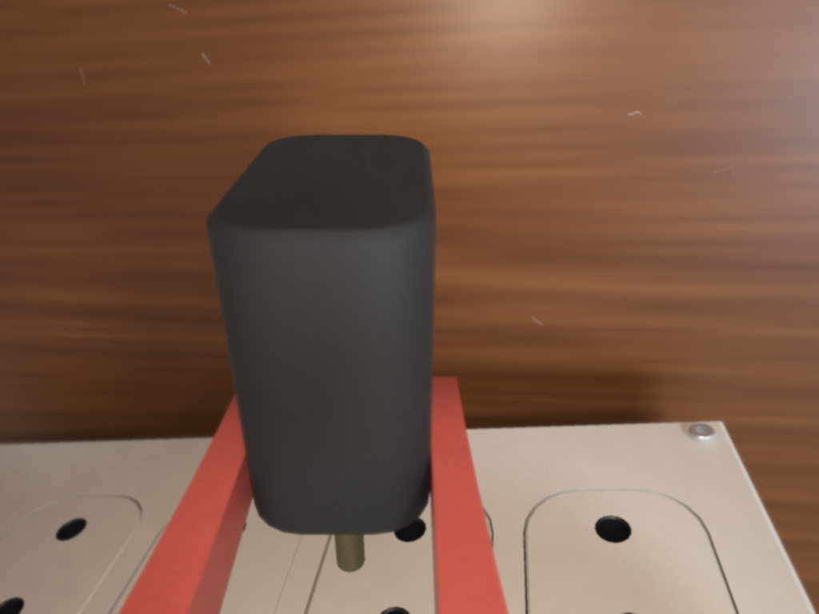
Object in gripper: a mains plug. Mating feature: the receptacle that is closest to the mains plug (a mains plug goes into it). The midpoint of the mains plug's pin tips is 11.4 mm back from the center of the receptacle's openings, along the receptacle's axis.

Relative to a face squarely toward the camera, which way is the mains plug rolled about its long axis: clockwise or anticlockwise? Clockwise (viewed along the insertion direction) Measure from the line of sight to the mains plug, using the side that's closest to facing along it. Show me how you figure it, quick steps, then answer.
Across its tip, its midline runs from (343, 514) to (368, 514)
Square to the camera, that would run from (343, 515) to (368, 512)
So it's rolled about 7° clockwise
=> Clockwise

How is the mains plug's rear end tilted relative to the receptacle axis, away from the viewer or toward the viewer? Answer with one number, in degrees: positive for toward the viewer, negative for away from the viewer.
+4

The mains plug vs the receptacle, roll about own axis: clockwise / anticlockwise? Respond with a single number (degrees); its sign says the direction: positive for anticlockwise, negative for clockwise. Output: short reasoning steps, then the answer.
Across its tip, its midline runs from (343, 514) to (368, 514)
Matched to the receptacle, that would run from (343, 512) to (367, 515)
So it's rolled about 8° anticlockwise
=> +8

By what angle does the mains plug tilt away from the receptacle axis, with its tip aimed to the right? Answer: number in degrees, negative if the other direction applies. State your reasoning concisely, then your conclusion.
Tip at (355, 514)
50 mm back along its center line: (339, 238)
If it were straight, that would be at (282, 237)
The difference has a component of 54.9 px to the right
At about 7.76 px/mm, that's 54.9 / 7.76 = 7.1 mm
Its rear end leans asin(7.1 / 50) = 8° that way, so its tip points to the left
=> -8

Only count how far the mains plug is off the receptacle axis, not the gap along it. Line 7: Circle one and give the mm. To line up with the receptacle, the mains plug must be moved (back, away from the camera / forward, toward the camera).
Forward, toward the camera, 4.6 mm
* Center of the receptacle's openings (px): (402, 572)
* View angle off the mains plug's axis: 42 deg
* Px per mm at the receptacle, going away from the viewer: 4.8
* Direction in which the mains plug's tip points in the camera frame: [0.00, 0.87, 0.49]
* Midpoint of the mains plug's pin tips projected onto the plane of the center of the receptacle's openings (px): (368, 561)
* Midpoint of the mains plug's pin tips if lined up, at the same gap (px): (391, 524)
